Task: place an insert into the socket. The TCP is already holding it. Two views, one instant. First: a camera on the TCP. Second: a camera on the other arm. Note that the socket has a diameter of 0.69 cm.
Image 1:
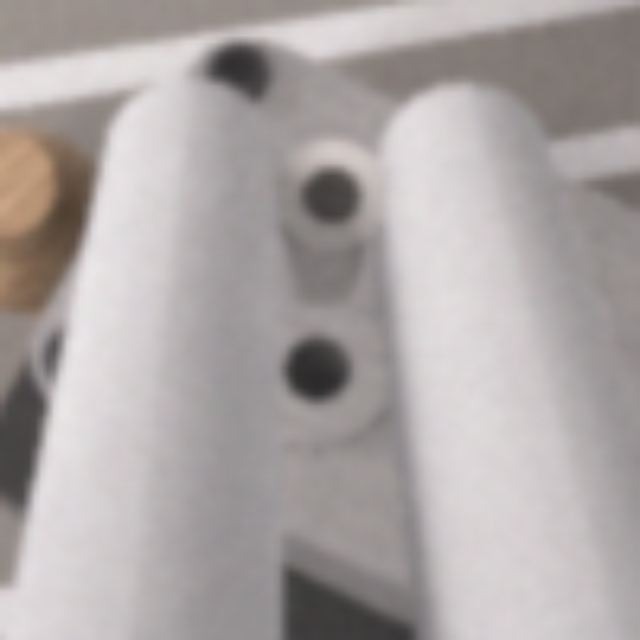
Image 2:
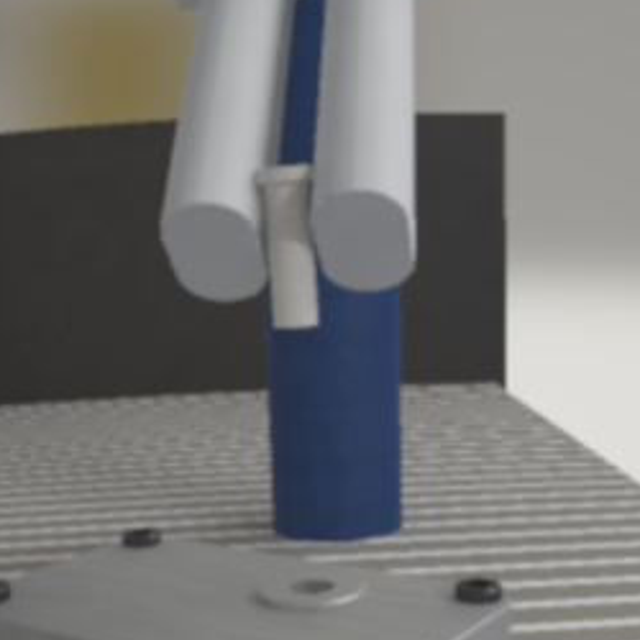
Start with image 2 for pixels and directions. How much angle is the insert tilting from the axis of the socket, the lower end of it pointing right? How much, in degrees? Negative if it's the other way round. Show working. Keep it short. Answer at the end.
Lower end at (296, 325)
20 mm back along its center line: (286, 181)
If it were straight, that would be at (292, 181)
The difference has a component of 5.9 px left
At about 7.35 px/mm, that's 5.9 / 7.35 = 0.8 mm
Its tail end leans asin(0.8 / 20) = 2° that way, so its lower end points right
Final answer: 2
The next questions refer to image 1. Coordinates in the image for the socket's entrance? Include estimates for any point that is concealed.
(317, 369)
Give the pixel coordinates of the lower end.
(321, 272)
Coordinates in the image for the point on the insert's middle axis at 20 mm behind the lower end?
(331, 202)
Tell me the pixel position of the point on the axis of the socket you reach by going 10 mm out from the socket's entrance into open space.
(316, 348)
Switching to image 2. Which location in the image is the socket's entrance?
(311, 586)
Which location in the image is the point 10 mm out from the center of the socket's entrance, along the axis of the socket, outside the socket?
(308, 519)
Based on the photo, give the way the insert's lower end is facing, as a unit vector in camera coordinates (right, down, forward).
[0.05, 0.95, 0.30]
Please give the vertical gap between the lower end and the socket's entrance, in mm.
37.8 mm
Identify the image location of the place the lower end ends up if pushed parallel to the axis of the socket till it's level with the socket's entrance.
(306, 587)
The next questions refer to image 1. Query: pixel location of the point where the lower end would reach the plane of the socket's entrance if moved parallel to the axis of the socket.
(324, 366)
